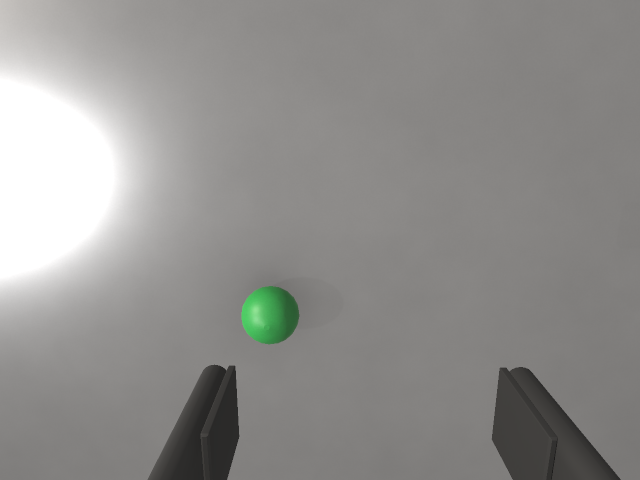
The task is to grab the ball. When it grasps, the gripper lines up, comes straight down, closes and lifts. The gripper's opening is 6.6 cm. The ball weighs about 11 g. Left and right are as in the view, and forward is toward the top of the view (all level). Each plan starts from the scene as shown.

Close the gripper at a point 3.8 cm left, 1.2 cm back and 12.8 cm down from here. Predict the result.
A finger catches its edge, and pushes it aside.

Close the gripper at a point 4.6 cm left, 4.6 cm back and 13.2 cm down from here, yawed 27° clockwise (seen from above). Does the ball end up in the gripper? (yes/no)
yes

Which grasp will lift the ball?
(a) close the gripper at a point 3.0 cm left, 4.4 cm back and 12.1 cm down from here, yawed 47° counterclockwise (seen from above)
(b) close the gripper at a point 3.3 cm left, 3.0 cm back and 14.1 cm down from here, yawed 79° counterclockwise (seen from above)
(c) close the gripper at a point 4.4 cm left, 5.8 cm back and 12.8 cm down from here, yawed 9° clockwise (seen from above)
(b)

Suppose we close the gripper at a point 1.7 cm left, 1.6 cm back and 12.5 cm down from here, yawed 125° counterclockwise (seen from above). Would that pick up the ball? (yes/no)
no

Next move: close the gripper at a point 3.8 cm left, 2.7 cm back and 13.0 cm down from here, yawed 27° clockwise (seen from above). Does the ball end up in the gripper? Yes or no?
Yes
